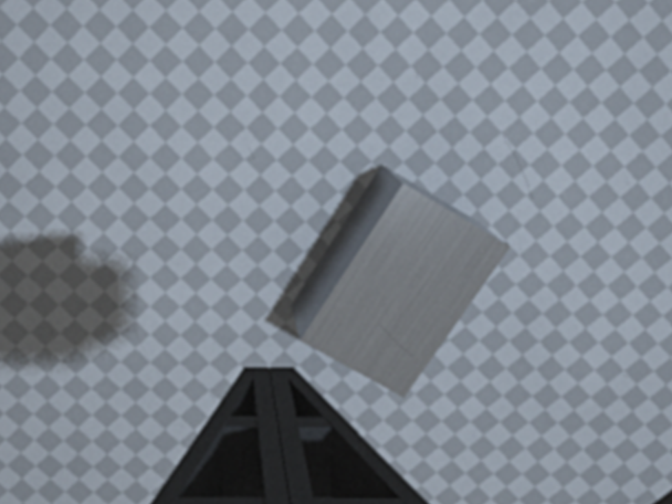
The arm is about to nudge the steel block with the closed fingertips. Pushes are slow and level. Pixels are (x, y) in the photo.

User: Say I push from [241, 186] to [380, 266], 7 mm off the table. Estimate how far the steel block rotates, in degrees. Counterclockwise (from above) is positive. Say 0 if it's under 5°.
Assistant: 0
